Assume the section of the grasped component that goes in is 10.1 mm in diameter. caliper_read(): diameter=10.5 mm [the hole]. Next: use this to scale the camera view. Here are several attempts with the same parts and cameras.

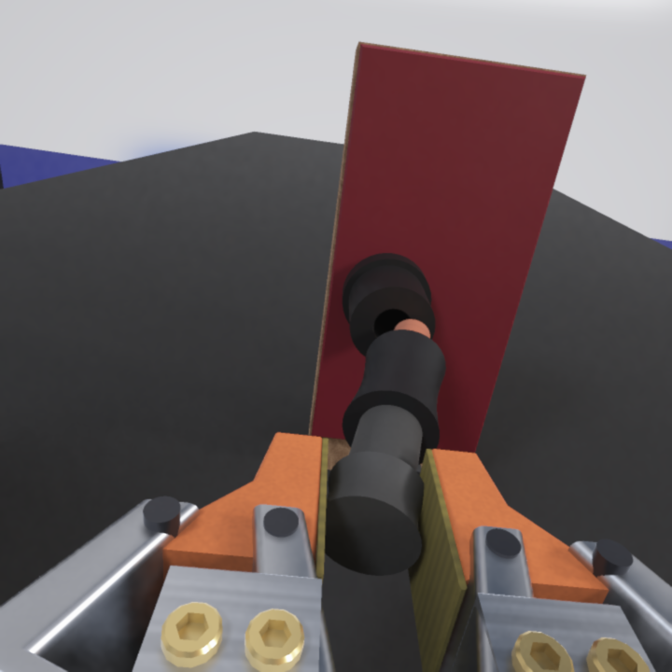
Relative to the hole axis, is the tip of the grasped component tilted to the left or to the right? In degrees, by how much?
Right, 13°
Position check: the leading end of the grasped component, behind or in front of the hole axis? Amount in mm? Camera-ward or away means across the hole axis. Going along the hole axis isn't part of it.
Behind, 2 mm
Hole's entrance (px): (392, 327)
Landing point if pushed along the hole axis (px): (411, 330)

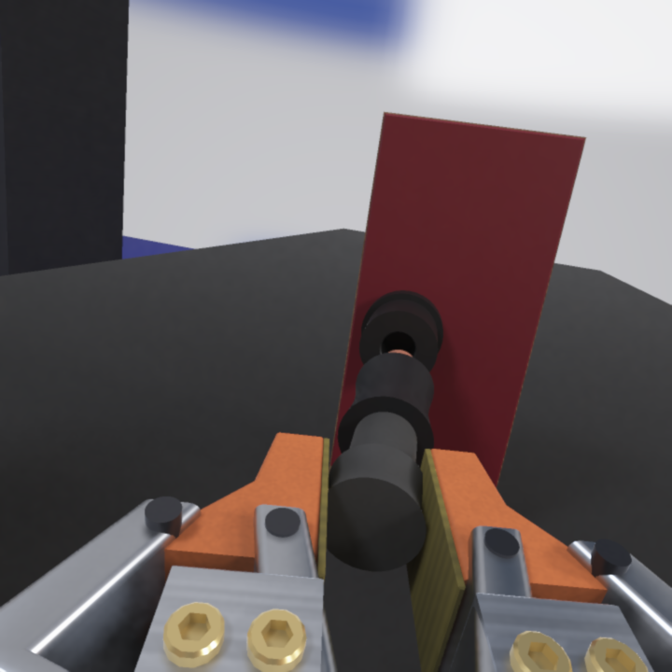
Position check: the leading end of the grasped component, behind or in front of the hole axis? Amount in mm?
Behind, 1 mm
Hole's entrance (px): (398, 349)
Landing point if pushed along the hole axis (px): (400, 354)

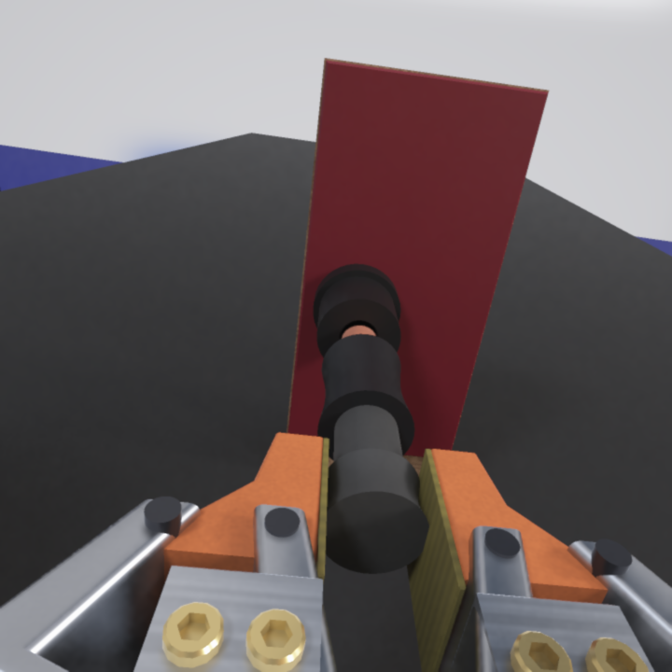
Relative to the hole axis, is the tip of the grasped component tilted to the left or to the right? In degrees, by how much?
0°
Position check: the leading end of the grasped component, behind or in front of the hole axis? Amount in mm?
0 mm
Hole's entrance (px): (358, 338)
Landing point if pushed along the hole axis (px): (358, 338)

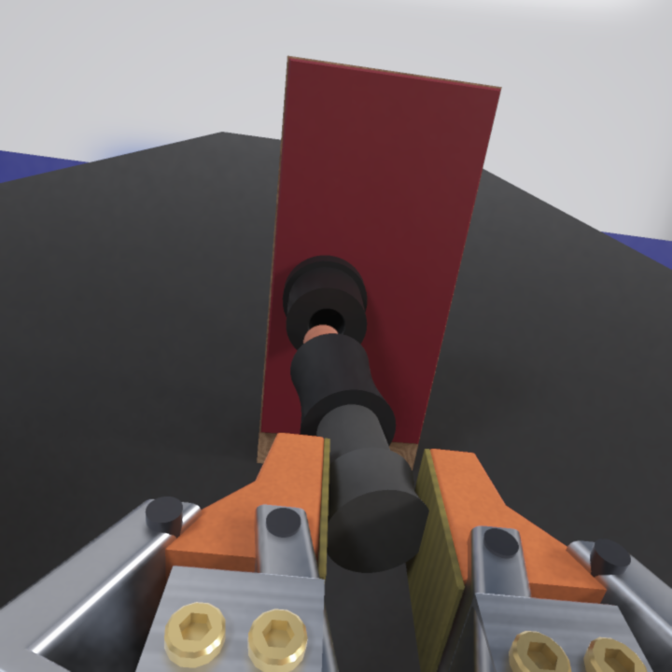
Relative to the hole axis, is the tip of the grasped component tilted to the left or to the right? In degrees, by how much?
Left, 6°
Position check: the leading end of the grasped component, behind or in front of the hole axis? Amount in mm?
0 mm
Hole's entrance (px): (326, 325)
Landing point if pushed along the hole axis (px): (320, 327)

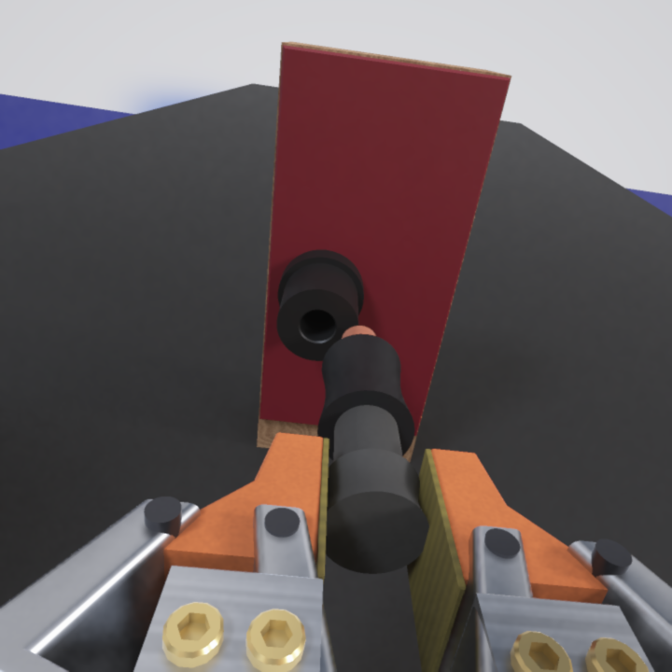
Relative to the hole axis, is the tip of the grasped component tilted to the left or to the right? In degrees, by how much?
Left, 1°
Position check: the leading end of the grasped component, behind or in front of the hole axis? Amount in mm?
Behind, 1 mm
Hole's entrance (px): (317, 326)
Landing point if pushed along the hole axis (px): (358, 330)

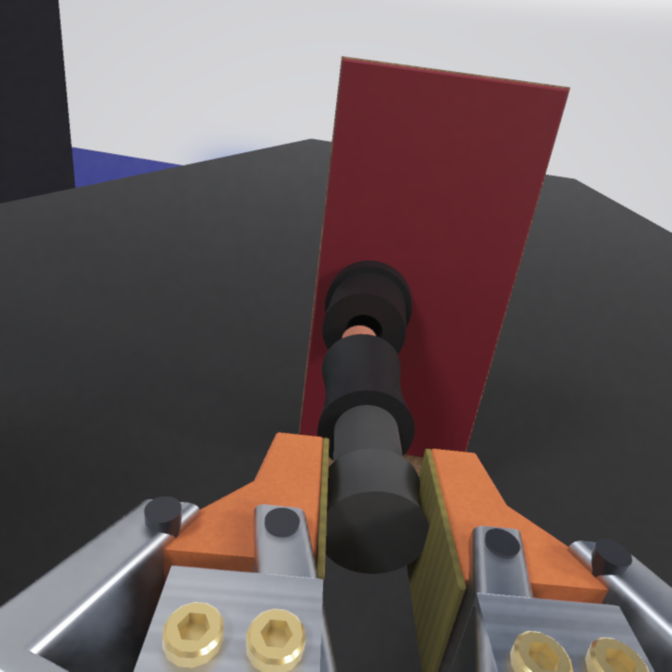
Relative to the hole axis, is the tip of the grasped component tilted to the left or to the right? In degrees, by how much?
Left, 7°
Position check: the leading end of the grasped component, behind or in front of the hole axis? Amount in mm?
Behind, 1 mm
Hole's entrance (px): (363, 332)
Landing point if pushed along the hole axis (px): (359, 335)

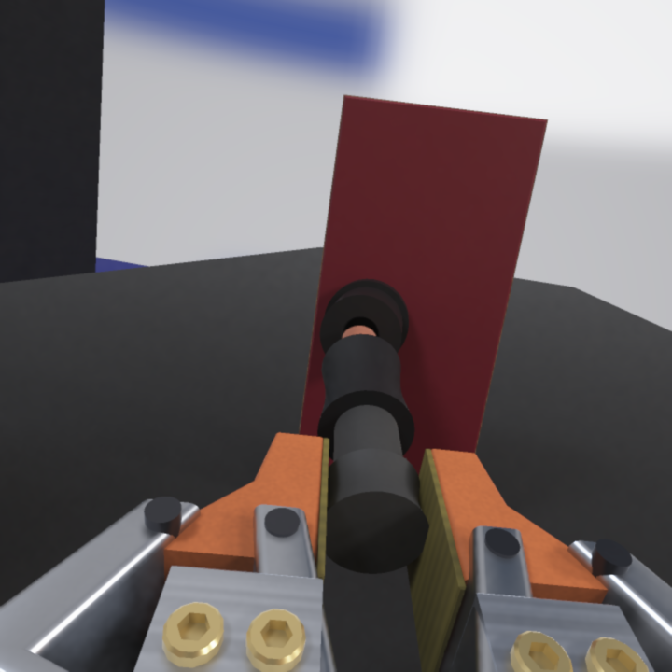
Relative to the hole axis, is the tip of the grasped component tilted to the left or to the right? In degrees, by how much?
Left, 7°
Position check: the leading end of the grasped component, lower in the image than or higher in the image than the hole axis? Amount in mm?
0 mm
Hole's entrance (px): (360, 335)
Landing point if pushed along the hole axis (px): (360, 335)

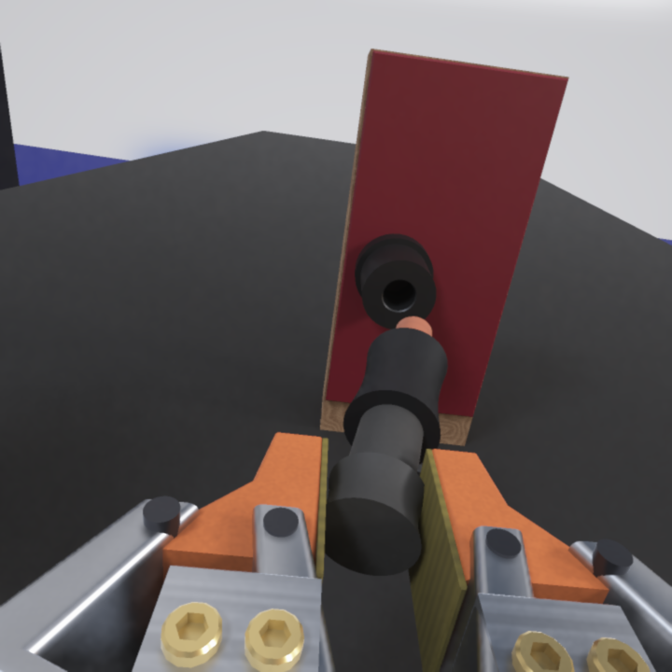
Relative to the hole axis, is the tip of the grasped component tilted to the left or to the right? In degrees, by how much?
Right, 13°
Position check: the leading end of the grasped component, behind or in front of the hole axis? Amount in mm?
Behind, 1 mm
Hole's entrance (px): (399, 296)
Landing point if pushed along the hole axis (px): (405, 296)
